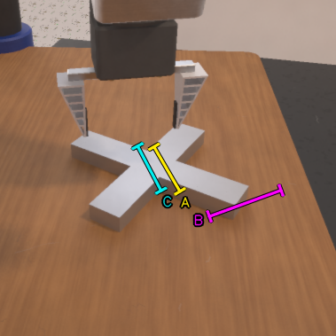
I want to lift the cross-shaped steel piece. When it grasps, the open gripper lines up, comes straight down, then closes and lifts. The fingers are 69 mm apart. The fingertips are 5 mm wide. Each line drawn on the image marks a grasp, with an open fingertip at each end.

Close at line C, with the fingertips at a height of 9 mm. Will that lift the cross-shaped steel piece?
Yes.
